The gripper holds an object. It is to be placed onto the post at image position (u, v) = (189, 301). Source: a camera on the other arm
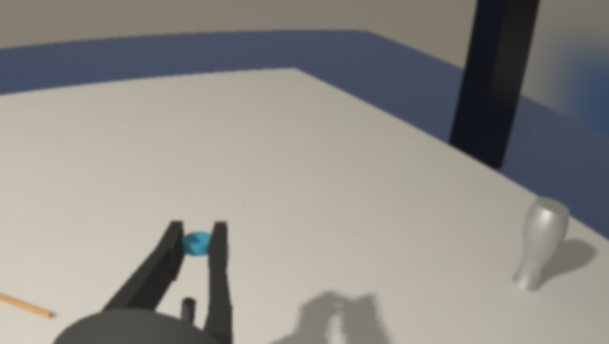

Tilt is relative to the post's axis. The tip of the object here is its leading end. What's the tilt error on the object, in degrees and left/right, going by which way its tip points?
8° right
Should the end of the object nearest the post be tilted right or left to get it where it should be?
left
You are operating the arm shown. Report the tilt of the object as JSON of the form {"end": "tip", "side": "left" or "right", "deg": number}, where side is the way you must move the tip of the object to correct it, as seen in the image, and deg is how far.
{"end": "tip", "side": "left", "deg": 8}
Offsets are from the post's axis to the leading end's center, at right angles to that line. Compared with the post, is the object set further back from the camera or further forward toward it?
Further back
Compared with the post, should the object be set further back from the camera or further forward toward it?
Further forward
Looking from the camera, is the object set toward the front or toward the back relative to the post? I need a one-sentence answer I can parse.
It is set toward the back.
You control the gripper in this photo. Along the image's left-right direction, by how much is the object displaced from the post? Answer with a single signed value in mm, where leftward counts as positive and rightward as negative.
-2 mm
